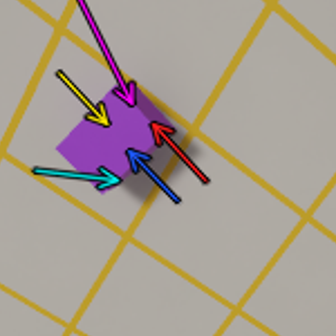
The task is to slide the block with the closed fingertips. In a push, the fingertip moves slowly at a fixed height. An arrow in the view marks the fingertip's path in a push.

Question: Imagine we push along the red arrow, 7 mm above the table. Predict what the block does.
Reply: It slides, and turns counterclockwise by about 35° (seen from above).
